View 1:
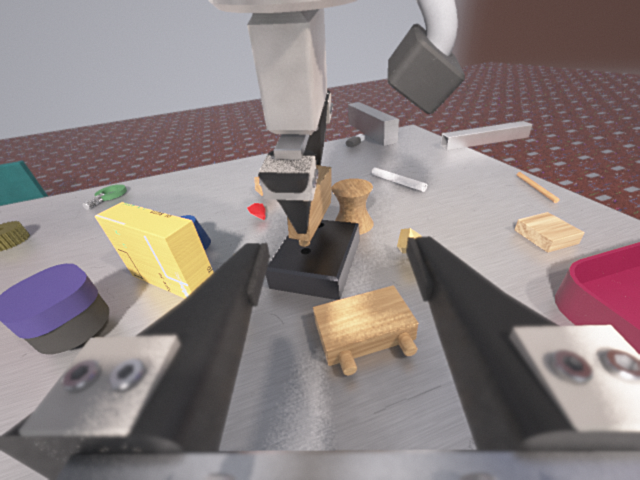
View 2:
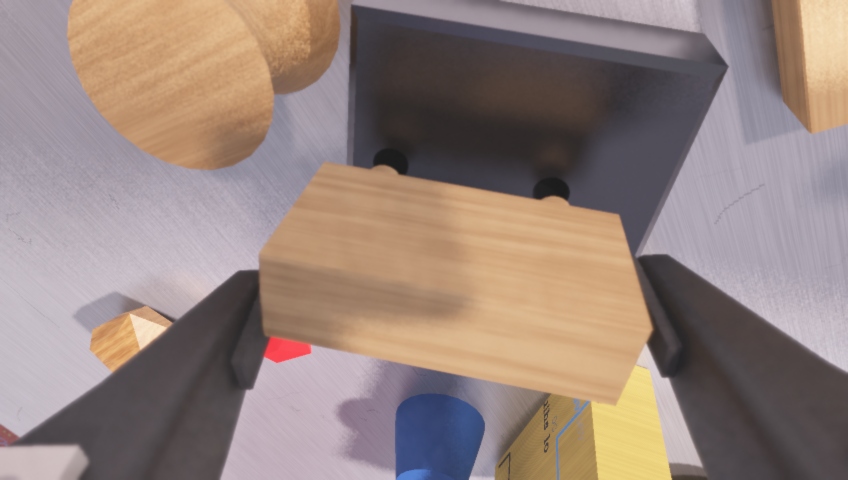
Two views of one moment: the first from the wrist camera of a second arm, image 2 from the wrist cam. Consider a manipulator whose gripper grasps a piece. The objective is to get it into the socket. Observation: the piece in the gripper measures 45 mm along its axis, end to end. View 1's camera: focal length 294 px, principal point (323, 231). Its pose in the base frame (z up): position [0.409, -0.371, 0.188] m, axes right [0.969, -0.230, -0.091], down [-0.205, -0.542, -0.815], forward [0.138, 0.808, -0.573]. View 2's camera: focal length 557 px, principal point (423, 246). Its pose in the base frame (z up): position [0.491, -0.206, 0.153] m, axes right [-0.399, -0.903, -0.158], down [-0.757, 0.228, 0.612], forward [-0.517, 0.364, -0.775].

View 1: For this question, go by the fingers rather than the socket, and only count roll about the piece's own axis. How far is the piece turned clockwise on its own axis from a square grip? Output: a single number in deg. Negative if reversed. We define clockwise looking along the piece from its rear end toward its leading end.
11
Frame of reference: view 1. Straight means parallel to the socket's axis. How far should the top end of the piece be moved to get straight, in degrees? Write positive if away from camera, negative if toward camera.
+2°
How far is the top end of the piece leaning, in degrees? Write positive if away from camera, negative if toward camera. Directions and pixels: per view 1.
-2°
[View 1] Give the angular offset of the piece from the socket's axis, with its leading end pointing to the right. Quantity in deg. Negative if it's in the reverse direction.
-5
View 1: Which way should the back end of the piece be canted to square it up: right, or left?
It should be canted left.
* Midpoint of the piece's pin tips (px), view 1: (312, 230)
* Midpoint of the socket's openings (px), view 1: (313, 237)
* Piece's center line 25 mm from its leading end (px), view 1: (311, 204)
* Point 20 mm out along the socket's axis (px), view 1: (310, 217)
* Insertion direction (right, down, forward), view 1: [0.09, 0.81, 0.57]
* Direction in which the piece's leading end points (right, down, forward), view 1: [0.00, 0.80, 0.60]
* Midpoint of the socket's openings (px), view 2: (470, 178)
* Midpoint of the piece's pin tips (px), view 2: (467, 196)
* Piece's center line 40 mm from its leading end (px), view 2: (446, 314)
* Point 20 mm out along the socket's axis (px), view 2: (460, 230)
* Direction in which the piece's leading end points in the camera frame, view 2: [0.15, -0.54, 0.83]
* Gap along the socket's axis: 7.3 mm
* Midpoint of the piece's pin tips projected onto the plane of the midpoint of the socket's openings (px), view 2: (470, 178)
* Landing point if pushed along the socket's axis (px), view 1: (313, 237)
